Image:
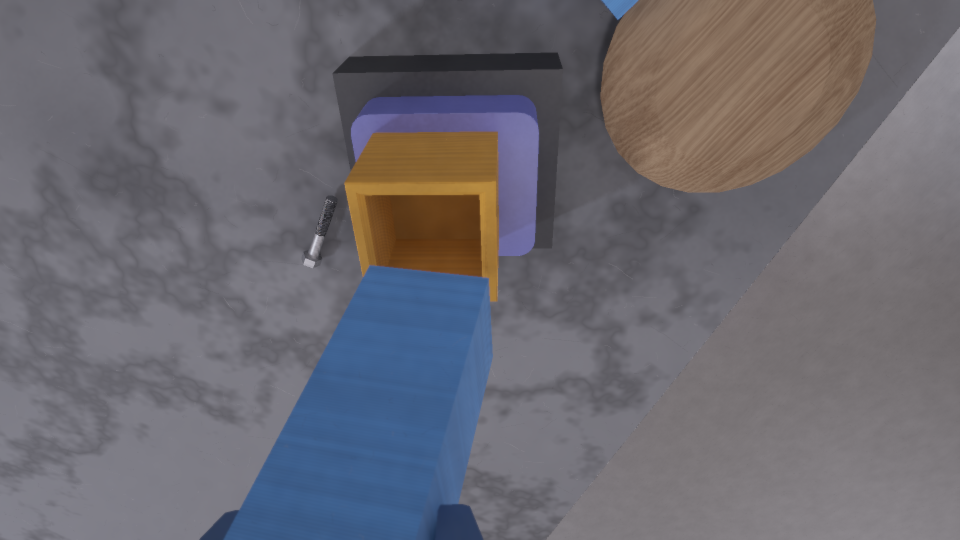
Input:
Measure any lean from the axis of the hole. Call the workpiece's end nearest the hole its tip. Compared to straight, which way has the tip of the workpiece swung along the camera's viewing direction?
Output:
Toward the camera
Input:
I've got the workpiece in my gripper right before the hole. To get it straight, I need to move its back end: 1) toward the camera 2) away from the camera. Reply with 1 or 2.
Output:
1
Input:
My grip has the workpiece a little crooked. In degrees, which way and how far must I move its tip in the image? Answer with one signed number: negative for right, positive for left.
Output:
7.4°
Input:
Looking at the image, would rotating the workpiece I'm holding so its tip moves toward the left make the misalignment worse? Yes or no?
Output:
No
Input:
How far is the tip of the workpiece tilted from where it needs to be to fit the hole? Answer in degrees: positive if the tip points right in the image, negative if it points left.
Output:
+7.4°
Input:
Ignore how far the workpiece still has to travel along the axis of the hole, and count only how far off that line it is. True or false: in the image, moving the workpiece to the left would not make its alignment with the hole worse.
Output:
True
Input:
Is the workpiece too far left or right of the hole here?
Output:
right
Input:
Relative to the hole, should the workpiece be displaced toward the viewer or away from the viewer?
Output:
Toward the viewer
